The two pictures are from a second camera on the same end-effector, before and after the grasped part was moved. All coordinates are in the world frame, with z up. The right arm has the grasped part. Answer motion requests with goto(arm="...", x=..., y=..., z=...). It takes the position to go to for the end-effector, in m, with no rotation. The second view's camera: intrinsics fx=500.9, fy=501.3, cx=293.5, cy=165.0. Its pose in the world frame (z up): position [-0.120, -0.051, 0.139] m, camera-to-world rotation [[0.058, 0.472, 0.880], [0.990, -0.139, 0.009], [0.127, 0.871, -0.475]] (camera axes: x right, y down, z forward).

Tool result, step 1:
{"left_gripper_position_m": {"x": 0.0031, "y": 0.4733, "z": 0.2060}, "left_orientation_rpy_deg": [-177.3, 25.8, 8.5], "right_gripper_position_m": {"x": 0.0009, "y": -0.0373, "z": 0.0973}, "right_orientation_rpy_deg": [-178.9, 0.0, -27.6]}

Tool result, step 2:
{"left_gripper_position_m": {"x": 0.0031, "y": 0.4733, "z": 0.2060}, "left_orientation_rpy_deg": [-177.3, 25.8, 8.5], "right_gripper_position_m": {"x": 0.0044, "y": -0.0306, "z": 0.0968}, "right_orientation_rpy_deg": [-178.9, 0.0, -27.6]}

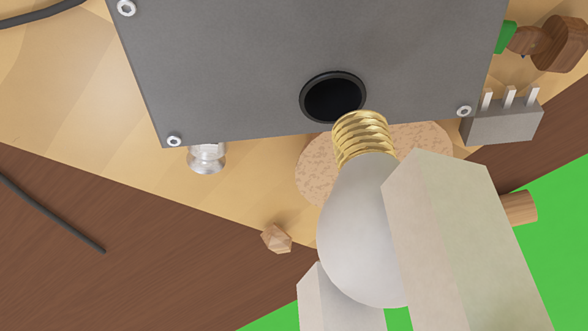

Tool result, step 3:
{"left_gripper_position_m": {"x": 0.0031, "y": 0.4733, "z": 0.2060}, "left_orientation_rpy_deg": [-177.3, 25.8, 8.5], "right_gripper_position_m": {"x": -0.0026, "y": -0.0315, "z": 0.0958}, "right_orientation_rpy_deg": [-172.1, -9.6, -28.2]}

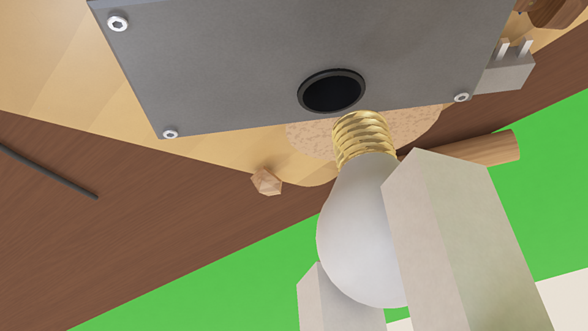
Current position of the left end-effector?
{"x": 0.0031, "y": 0.4733, "z": 0.2060}
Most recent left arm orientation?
[-177.3, 25.8, 8.5]
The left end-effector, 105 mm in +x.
goto(arm="left", x=0.1081, y=0.4733, z=0.2060)
